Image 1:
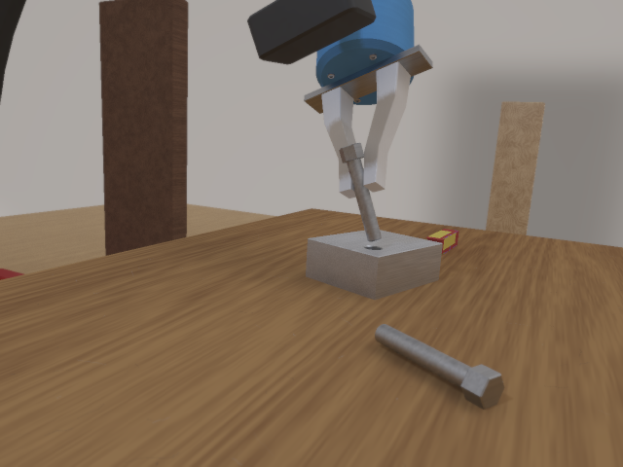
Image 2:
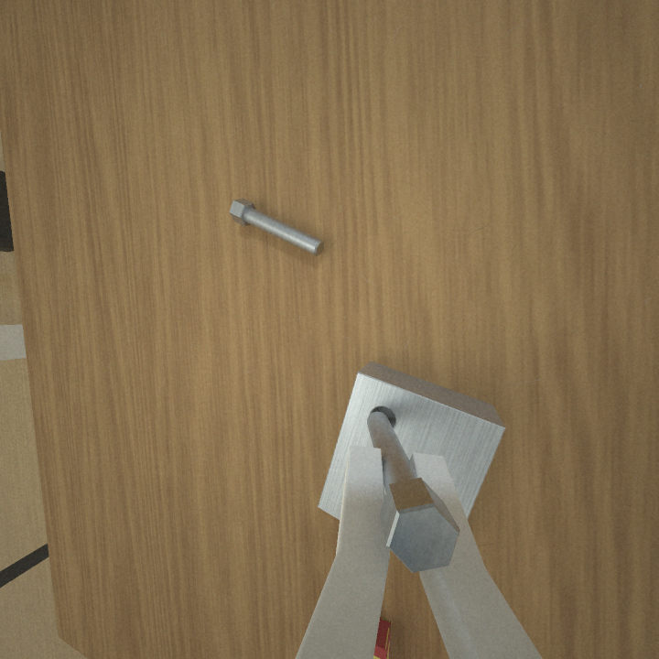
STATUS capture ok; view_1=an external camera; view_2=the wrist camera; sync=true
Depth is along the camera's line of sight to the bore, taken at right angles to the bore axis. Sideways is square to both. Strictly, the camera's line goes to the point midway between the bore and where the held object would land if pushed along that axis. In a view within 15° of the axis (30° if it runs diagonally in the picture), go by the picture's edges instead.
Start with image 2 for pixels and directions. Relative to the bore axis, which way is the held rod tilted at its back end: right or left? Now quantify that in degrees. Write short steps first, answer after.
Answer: Tip at [377, 421]
50 mm back along its center line: [407, 498]
If it were straight, that would be at [336, 498]
The difference has a component of 63.8 px right
At about 4.43 px/mm, that's 63.8 / 4.43 = 14.4 mm
Its back end leans asin(14.4 / 50) = 17° that way, so its tip points left
Answer: 17° right
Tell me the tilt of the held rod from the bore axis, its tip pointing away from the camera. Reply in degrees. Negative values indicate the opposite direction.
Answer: 11
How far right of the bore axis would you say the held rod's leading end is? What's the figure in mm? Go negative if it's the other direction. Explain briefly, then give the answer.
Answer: Tip at [377, 421], bore at [382, 419]
Gap along the axis ≈ 5.3 mm
Pushed straight in, it lands at [379, 416]
Its miss has a component of 3.7 px left
Scale that way ≈ 2.36 px/mm
Offset = 3.7 / 2.36 = 1.6 mm
Answer: -1.6
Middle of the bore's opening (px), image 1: [373, 247]
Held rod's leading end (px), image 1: [375, 240]
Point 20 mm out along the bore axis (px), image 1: [375, 217]
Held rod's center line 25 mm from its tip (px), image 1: [364, 202]
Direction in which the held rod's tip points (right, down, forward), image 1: [0.27, 0.96, 0.07]
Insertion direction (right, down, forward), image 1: [-0.06, 0.98, 0.19]
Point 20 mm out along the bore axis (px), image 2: [372, 440]
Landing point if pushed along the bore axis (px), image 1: [374, 248]
